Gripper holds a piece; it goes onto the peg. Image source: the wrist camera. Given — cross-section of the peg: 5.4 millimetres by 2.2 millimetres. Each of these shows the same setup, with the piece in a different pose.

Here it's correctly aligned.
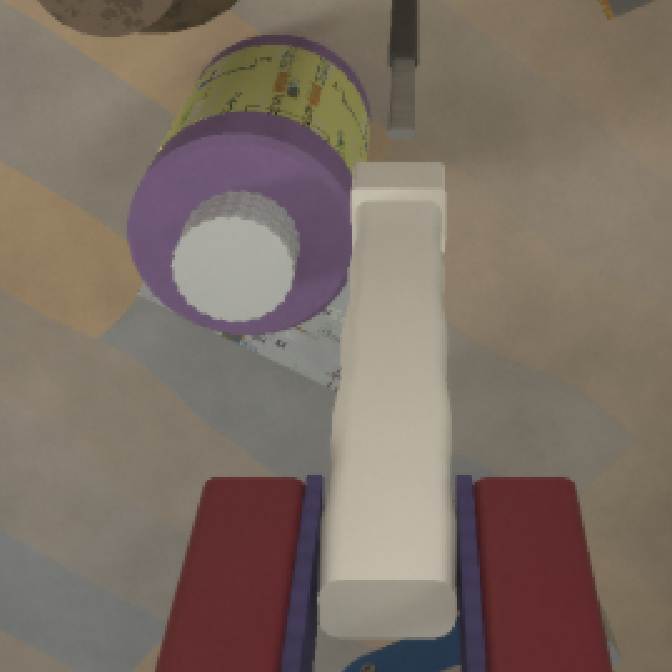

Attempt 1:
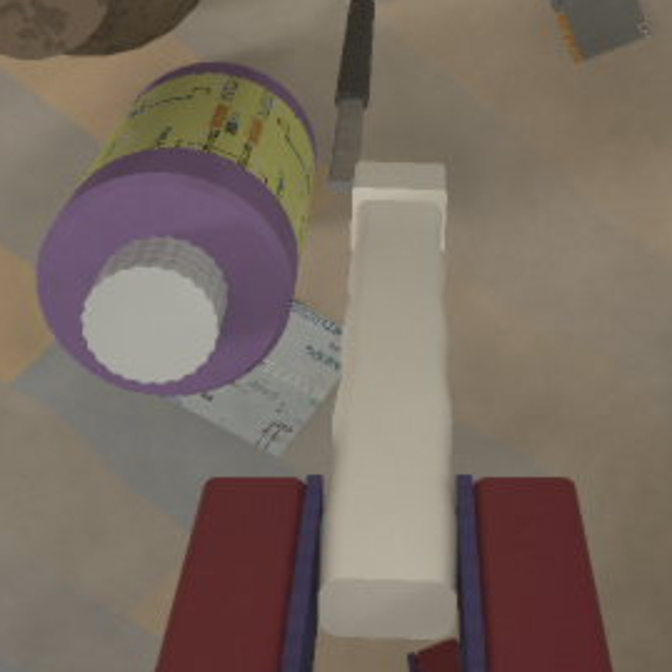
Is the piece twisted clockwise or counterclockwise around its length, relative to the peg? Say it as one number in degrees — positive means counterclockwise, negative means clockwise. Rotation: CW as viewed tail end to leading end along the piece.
1

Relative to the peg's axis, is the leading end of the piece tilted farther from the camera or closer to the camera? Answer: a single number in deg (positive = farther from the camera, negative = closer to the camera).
-2

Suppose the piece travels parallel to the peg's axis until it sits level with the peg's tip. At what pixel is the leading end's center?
(399, 188)

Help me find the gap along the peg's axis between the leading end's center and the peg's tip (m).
0.0017

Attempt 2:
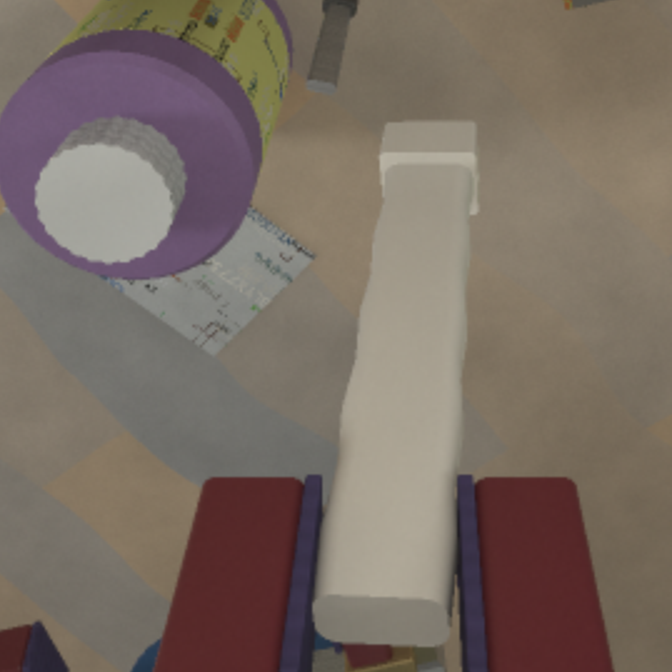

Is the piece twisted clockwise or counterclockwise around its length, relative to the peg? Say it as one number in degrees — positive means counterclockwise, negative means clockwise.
15

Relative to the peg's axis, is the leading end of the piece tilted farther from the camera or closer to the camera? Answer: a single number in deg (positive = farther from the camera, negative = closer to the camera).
-6

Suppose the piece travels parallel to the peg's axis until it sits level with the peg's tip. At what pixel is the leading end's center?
(432, 142)

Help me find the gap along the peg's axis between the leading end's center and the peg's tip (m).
0.0030

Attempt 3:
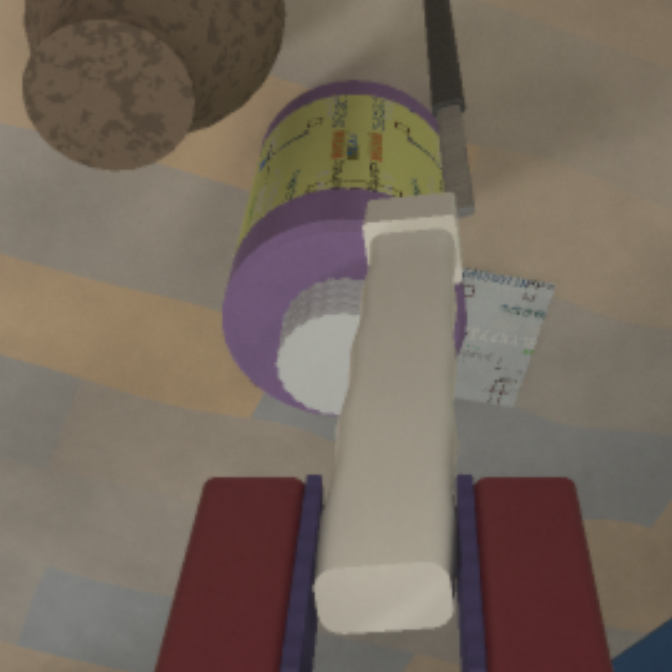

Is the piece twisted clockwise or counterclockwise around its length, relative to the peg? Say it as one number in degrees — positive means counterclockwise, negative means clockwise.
-11

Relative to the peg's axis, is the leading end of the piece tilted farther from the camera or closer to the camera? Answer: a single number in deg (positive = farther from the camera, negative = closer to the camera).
10

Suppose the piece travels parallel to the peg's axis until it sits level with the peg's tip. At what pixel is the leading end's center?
(414, 222)

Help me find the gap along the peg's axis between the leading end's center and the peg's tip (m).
0.0015

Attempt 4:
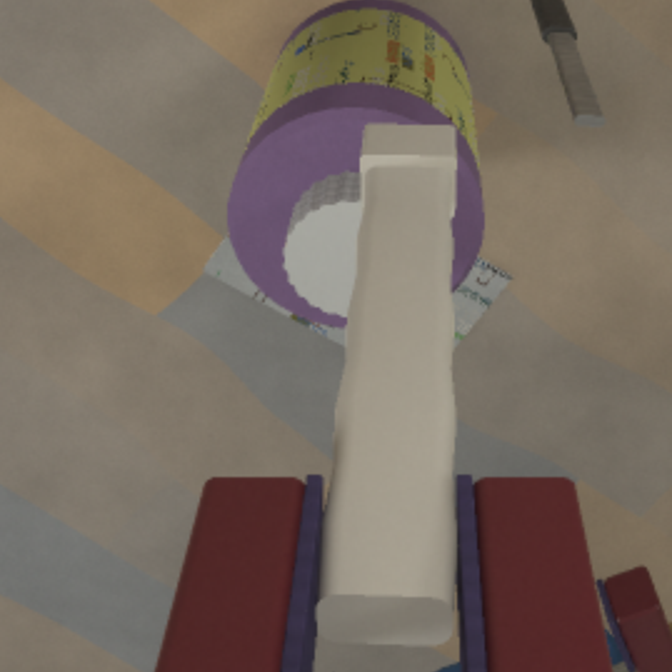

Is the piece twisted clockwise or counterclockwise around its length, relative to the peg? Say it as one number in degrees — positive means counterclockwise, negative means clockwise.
2

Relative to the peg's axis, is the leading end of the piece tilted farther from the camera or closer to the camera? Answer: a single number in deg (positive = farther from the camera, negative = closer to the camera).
-5

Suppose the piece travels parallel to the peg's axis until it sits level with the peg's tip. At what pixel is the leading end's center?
(410, 151)

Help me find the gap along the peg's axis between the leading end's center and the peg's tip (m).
0.0010

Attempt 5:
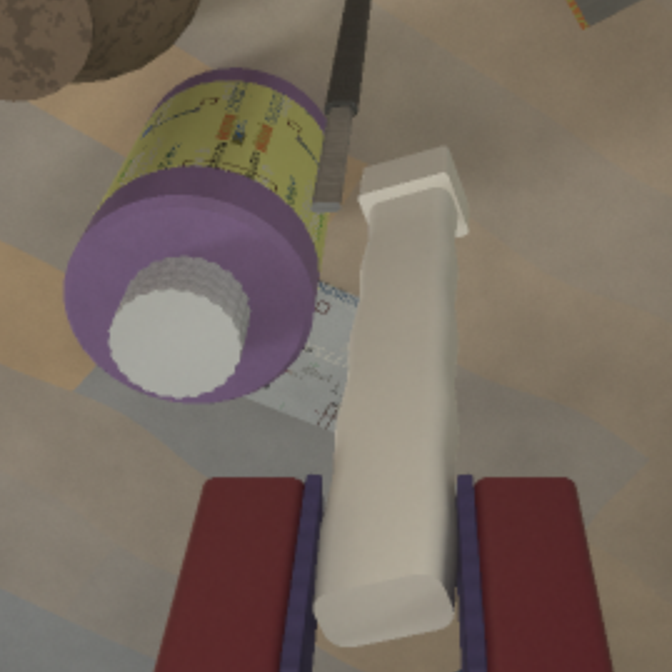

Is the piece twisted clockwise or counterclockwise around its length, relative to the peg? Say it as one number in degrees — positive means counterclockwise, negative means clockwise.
15

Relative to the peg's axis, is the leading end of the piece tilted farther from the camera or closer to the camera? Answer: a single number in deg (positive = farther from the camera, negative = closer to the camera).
0

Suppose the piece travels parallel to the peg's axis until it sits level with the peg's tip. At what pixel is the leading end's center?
(415, 184)

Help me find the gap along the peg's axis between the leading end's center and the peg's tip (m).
0.0006

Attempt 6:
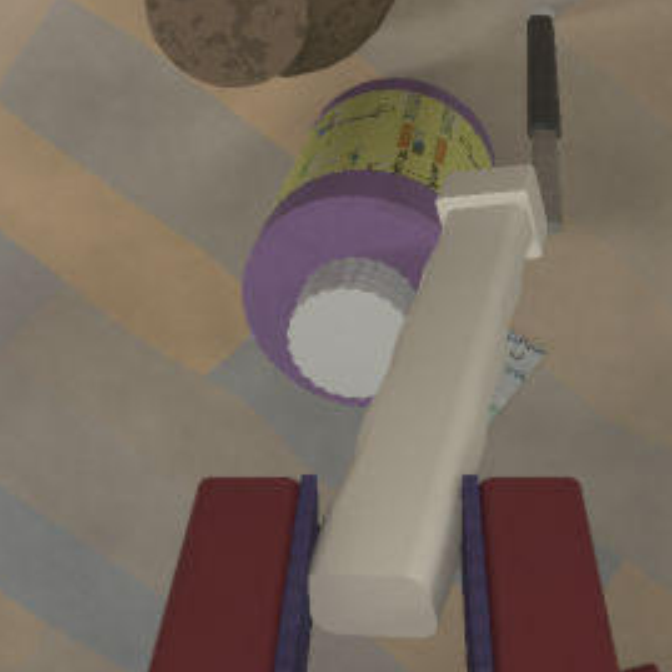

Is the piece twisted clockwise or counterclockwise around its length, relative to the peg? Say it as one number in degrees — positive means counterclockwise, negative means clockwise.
14

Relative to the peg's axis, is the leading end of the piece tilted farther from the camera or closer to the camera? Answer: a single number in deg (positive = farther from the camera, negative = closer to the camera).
0

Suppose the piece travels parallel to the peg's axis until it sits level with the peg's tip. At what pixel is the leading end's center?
(497, 190)

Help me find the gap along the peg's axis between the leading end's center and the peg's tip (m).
0.0032

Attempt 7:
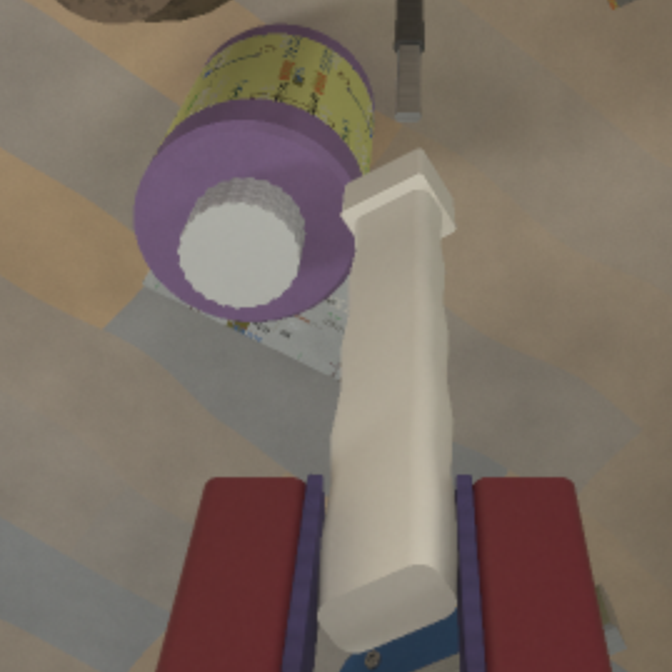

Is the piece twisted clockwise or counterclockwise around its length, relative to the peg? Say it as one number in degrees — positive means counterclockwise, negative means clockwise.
29

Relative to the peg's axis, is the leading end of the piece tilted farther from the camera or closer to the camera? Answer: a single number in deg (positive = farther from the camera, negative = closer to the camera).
0

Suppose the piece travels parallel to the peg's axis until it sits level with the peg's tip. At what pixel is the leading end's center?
(401, 130)

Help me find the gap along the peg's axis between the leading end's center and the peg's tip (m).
0.0242
